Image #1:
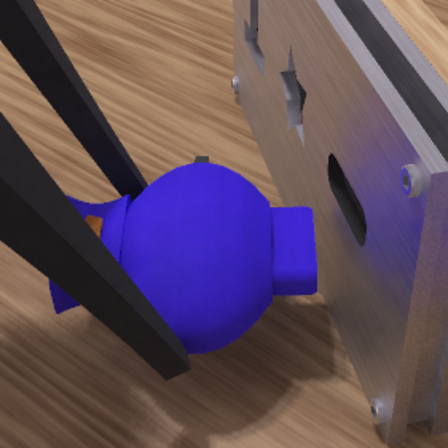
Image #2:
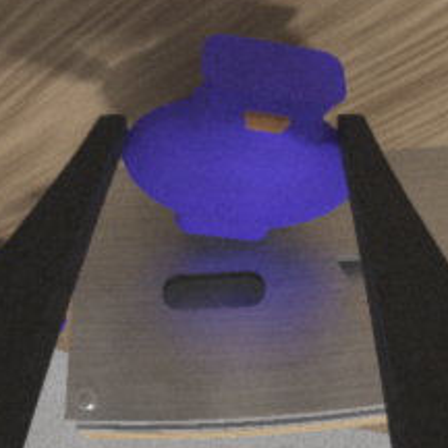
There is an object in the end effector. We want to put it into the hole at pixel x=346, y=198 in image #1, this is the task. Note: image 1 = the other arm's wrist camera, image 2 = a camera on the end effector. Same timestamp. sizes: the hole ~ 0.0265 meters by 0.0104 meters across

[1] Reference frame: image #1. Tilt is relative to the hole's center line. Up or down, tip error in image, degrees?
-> Down 8°
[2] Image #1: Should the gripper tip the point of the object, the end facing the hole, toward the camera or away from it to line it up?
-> Away from it
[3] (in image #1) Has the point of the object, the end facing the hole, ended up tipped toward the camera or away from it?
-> Toward the camera
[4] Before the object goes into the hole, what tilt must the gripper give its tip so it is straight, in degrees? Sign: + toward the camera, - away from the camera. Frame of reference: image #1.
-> -10°
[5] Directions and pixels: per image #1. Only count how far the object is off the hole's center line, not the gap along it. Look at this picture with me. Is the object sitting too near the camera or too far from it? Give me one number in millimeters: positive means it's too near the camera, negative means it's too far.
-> -13.2 mm
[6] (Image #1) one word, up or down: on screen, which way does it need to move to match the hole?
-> up
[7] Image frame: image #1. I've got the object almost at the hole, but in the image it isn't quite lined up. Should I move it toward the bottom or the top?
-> top
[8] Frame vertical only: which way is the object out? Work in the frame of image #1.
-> Toward the bottom
